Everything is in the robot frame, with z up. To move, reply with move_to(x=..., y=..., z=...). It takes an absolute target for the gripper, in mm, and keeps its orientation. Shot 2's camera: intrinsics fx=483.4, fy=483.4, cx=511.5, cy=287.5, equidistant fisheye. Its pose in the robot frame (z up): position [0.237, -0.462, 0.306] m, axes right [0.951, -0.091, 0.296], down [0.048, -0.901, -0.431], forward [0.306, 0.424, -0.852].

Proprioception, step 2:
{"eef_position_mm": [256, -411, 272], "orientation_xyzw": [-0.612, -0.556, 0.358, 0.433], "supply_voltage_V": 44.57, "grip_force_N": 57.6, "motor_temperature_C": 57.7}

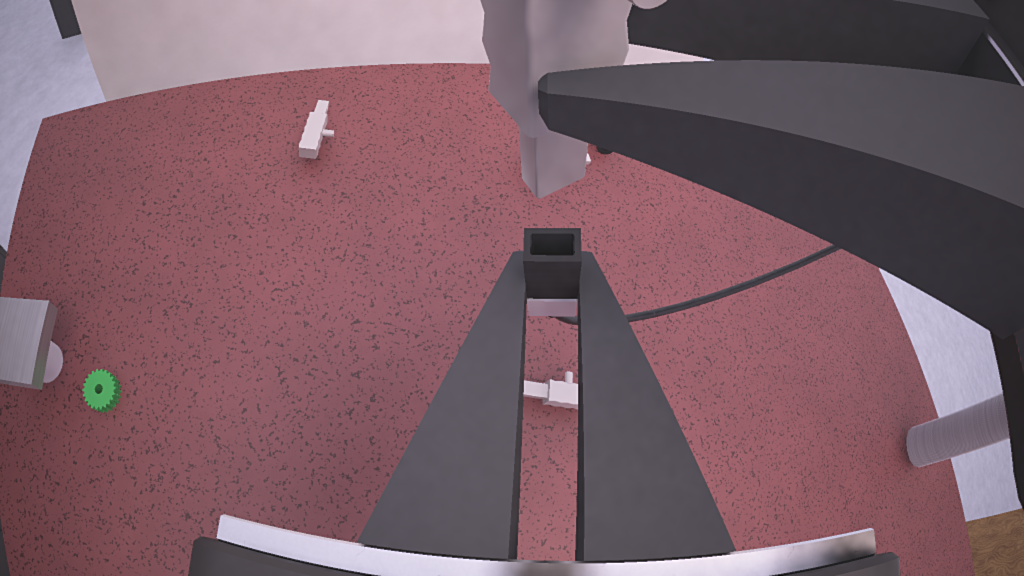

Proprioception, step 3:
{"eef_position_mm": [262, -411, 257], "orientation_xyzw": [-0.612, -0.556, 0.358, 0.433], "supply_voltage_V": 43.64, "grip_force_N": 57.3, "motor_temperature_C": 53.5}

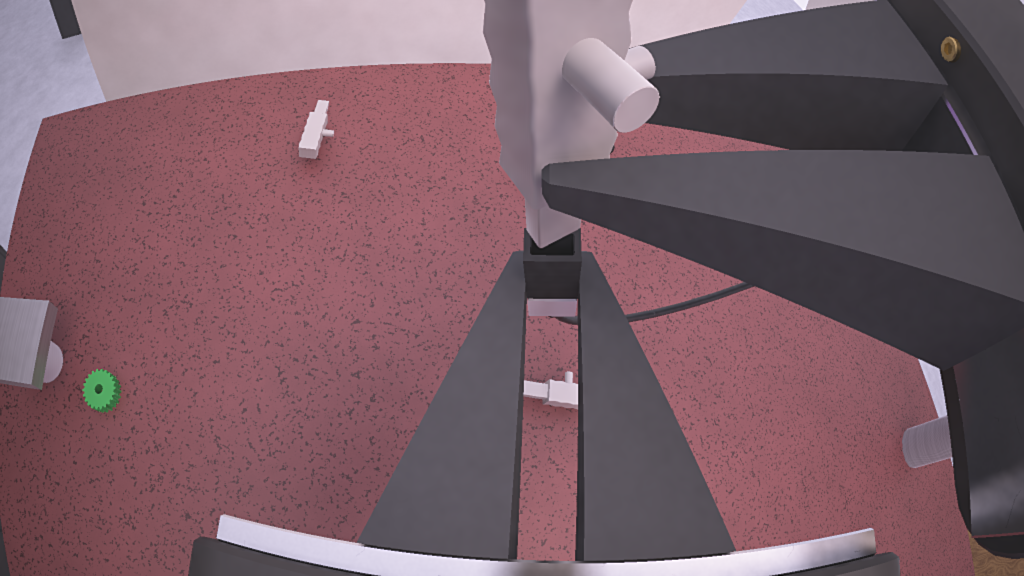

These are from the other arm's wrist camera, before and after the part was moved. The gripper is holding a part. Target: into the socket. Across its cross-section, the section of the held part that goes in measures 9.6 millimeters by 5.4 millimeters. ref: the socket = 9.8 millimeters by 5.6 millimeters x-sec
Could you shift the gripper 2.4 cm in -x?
move_to(x=238, y=-411, z=257)
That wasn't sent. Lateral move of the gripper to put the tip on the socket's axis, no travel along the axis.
move_to(x=262, y=-408, z=257)
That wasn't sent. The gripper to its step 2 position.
move_to(x=256, y=-411, z=272)
